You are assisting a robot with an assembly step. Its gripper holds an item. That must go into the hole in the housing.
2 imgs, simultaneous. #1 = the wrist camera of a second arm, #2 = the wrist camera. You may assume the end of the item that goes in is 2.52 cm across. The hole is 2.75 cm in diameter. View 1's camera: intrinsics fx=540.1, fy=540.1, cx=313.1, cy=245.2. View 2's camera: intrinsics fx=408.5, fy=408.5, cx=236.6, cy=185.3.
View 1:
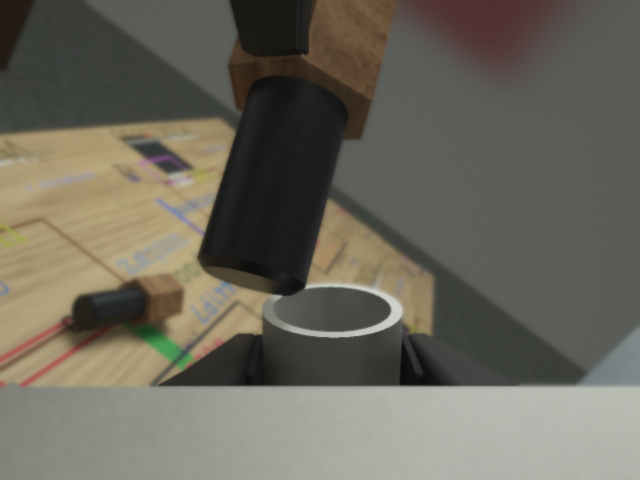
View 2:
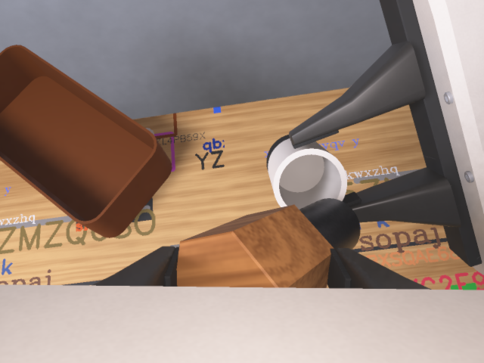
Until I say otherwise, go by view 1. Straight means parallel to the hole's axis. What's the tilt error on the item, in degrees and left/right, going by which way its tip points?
15° left

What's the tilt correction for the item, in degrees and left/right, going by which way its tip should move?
15° right

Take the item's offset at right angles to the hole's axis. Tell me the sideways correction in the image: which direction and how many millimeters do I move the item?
Right, 19 mm

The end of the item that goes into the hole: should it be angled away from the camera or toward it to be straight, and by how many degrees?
Away from the camera, 31°

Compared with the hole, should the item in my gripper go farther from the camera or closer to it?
It should go farther from the camera.

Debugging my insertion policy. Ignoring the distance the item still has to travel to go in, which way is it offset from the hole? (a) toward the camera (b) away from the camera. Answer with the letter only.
a
